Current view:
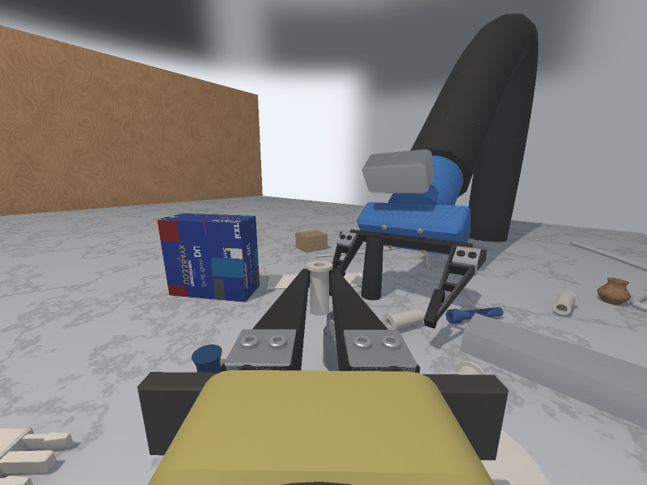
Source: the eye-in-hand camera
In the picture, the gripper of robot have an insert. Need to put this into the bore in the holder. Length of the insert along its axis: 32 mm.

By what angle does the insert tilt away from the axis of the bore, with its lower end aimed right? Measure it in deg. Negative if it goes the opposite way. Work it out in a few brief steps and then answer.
Lower end at [319, 311]
30 mm back along its center line: [319, 267]
If it were straight, that would be at [320, 268]
The difference has a component of 0.8 px left
At about 1.6 px/mm, that's 0.8 / 1.6 = 0.5 mm
Its tail end leans asin(0.5 / 30) = 1° that way, so its lower end points right
=> 1

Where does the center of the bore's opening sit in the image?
[338, 316]

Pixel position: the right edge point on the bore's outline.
[348, 316]

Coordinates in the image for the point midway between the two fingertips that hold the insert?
[319, 272]

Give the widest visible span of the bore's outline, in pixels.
19 px

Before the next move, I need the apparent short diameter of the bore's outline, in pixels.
10 px

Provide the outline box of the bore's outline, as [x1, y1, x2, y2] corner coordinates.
[329, 311, 348, 321]

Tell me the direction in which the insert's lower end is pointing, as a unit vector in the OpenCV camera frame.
[0.01, 0.98, 0.22]

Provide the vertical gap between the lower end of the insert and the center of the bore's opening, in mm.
4.7 mm

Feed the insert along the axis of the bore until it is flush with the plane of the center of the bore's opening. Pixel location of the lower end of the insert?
[319, 317]
